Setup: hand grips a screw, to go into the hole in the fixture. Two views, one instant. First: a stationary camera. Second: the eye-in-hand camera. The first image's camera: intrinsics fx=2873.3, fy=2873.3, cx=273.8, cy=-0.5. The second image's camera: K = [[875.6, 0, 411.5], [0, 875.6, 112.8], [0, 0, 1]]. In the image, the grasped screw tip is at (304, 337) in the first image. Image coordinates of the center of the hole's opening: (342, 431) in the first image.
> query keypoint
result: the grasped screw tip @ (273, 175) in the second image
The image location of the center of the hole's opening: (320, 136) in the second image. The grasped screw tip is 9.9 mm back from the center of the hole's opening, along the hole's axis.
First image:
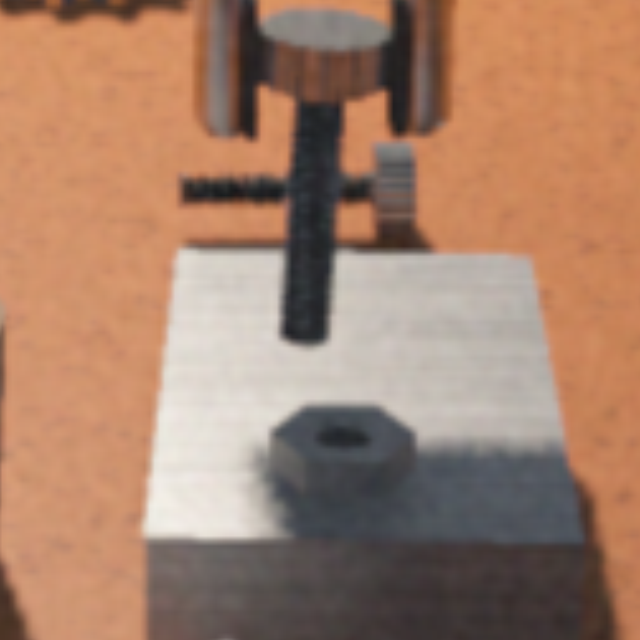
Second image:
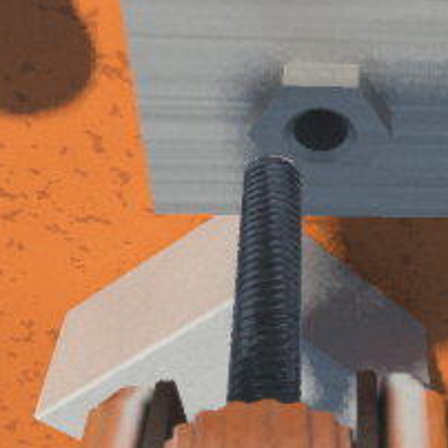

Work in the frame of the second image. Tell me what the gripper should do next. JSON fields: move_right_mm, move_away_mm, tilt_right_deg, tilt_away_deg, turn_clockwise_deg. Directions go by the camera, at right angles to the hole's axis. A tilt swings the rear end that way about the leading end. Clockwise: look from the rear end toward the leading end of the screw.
{"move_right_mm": 4.6, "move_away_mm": 2.8, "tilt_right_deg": -3, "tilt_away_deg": 0, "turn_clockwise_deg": 0}
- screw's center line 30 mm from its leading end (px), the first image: (321, 80)
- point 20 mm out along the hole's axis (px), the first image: (346, 263)
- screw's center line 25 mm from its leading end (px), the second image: (264, 393)
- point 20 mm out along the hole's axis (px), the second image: (313, 273)
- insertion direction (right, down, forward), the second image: [-0.05, -0.63, 0.78]
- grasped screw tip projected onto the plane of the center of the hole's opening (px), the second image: (279, 114)
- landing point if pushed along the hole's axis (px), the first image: (302, 418)
